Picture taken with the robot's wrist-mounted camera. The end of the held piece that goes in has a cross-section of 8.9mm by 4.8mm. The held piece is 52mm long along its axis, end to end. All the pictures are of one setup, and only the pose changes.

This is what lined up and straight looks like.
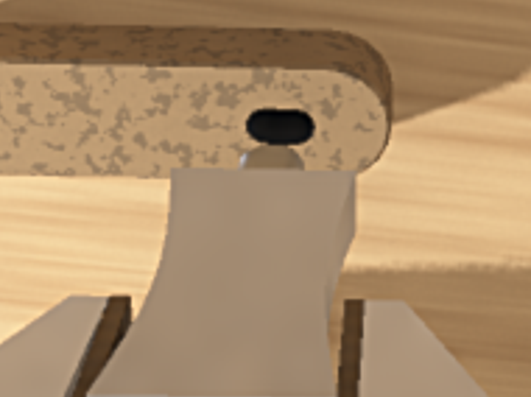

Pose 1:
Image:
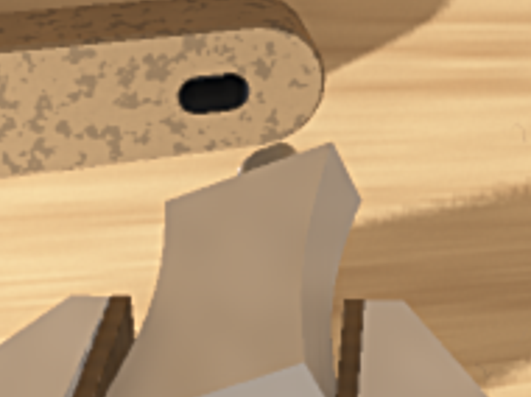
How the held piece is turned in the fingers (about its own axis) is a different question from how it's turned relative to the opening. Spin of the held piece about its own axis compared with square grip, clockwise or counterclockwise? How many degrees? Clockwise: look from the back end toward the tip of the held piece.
23.5° counterclockwise
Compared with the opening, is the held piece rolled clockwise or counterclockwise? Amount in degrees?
23.5° counterclockwise
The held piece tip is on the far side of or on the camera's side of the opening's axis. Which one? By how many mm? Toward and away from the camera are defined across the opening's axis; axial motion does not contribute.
8.1 mm to the far side
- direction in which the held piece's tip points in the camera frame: [-0.01, -0.44, 0.90]

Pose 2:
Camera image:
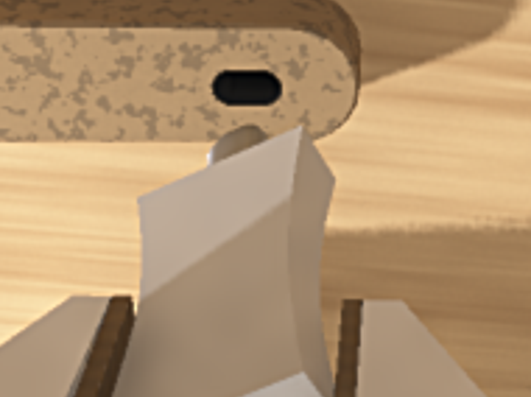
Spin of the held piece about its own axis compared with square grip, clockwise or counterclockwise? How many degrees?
26.0° counterclockwise
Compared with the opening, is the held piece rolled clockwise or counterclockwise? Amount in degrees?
26.2° counterclockwise
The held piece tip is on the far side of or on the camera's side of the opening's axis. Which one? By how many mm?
2.9 mm to the far side
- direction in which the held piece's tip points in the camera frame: [-0.10, -0.51, 0.85]
